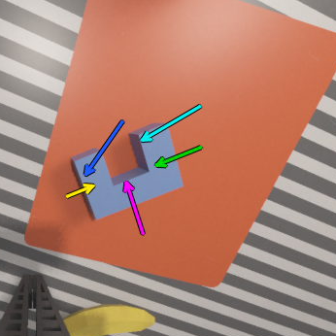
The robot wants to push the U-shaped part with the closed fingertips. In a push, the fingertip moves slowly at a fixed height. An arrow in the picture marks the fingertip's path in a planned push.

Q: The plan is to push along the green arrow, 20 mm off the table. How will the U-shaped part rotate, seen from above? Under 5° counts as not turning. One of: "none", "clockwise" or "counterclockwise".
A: none
